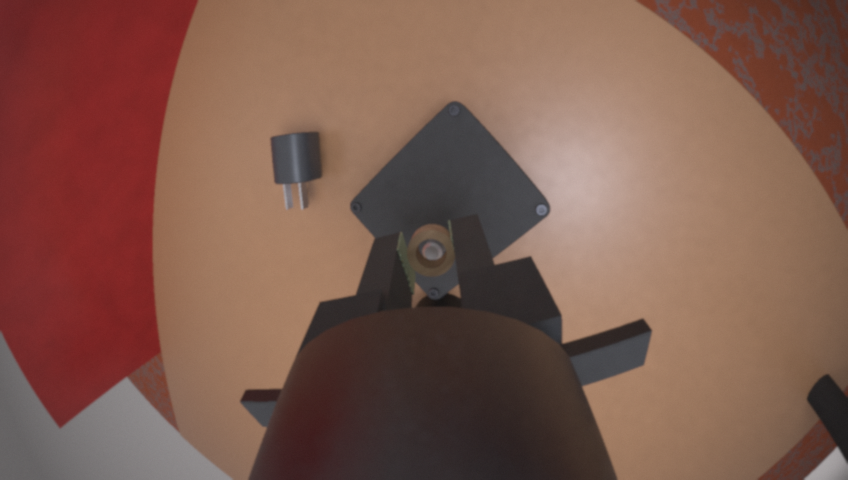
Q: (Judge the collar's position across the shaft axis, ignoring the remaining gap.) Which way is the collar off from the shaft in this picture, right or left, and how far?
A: Right, 1.8 mm
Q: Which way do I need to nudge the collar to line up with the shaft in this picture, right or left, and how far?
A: Left, 1.8 mm
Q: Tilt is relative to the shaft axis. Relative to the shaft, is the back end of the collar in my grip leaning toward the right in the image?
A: Yes
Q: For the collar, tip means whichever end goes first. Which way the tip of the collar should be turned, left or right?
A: It should be turned to the right.
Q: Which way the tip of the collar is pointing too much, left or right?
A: It points too much to the left.
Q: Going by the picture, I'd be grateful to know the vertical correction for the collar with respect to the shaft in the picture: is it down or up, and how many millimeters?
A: Down, 5.7 mm
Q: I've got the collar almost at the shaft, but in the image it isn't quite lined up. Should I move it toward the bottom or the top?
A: bottom
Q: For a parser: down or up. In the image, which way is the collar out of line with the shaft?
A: up
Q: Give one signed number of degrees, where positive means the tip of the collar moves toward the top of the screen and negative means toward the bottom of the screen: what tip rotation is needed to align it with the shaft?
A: 4
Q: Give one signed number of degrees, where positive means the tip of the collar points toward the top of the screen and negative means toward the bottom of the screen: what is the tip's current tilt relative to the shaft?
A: -4
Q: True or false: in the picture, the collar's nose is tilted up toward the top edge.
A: False
